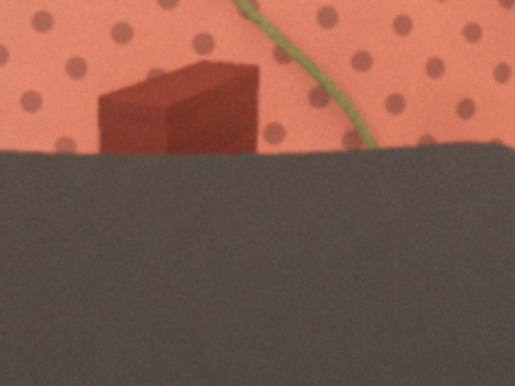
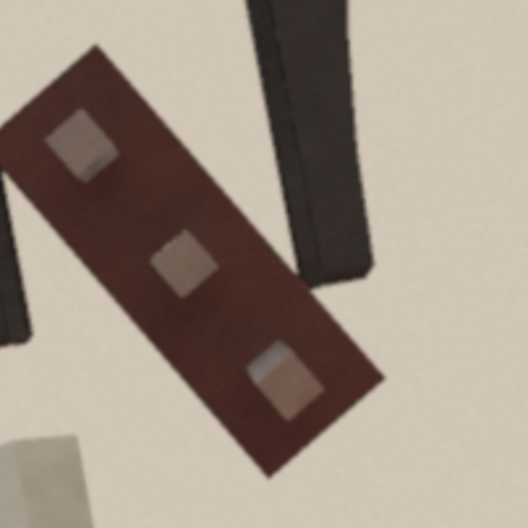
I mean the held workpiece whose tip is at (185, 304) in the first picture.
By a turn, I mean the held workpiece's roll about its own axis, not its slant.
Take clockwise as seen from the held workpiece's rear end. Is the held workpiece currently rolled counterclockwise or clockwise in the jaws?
clockwise

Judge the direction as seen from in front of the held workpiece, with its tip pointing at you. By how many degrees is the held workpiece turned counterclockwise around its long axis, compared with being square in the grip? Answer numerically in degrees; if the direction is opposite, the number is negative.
+30

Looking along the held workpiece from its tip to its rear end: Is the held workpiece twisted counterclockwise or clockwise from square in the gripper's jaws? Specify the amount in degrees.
counterclockwise, 30°
